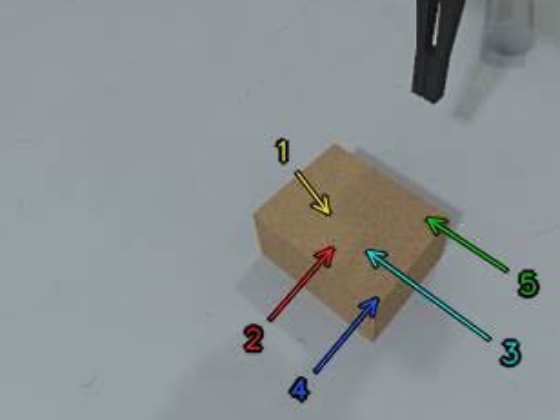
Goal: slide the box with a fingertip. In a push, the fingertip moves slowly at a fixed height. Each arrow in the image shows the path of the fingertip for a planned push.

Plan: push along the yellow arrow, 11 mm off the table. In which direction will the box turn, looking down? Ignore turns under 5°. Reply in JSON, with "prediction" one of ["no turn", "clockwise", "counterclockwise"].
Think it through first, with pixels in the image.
The push goes from [297, 172] to [327, 212].
In the image, it goes mostly down.
The center of mass is at [352, 236]. Projected to the push's height, it's at [352, 243].
The push's line passes through the center of mass.
Pushing down, through the center of mass, slides it with almost no turn.
Answer: {"prediction": "no turn"}
